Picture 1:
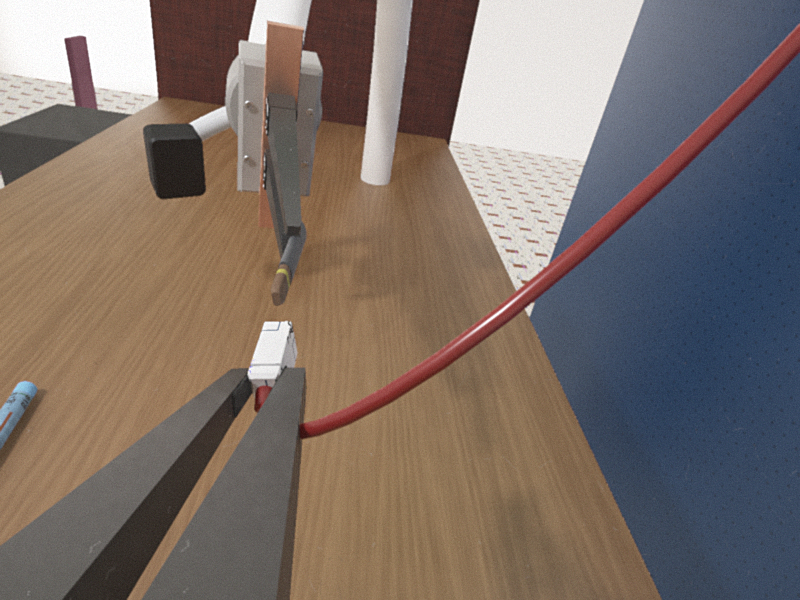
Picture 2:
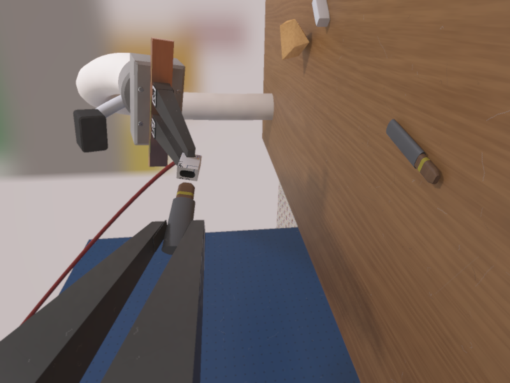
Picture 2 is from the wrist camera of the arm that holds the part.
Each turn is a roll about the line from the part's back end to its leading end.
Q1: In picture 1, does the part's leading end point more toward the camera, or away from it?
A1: Toward
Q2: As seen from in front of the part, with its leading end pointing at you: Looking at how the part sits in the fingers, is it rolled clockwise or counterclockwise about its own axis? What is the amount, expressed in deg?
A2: Counterclockwise, 13.6°
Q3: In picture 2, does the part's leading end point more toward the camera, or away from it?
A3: Away
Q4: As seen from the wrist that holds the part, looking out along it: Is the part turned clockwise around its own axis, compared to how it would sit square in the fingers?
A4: Yes
